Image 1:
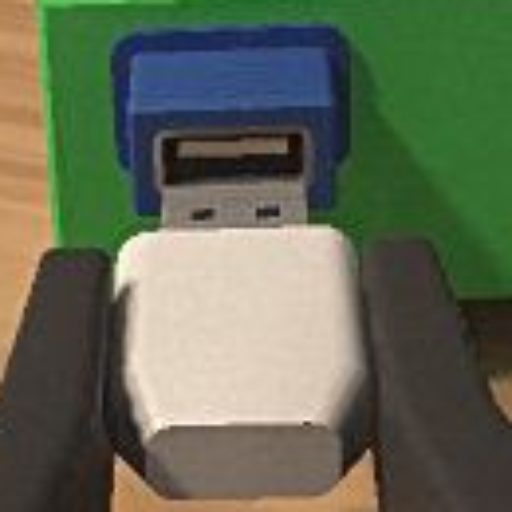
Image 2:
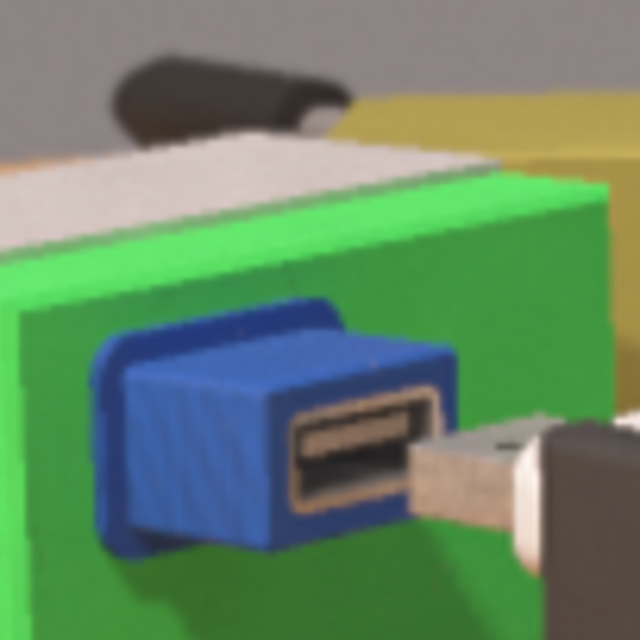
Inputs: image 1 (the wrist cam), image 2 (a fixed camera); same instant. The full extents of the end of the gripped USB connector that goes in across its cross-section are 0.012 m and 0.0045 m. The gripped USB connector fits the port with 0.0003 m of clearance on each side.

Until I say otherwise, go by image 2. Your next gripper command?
It's lined up and straight, so guide it straight in.
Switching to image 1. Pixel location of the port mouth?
x=233, y=160
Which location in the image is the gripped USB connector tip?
x=234, y=207
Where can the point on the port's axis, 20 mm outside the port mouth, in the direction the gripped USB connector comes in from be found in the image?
x=236, y=263
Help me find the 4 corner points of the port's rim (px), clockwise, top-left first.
x=161, y=137, x=303, y=132, x=304, y=184, x=163, y=189
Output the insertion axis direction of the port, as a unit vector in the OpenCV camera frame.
[0.05, -0.43, 0.90]
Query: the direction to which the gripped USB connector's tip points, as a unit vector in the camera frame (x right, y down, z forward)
[0.05, -0.44, 0.90]
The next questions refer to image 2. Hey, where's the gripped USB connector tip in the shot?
x=474, y=464
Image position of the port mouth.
x=365, y=449
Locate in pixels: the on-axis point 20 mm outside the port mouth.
x=590, y=484
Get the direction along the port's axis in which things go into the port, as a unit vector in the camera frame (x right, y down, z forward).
[-0.70, -0.03, 0.71]
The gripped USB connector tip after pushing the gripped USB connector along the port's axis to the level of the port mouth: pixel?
x=365, y=447
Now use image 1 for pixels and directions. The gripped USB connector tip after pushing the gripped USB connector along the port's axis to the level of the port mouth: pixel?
x=233, y=159
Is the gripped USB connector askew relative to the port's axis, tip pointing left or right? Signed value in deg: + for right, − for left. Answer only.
0
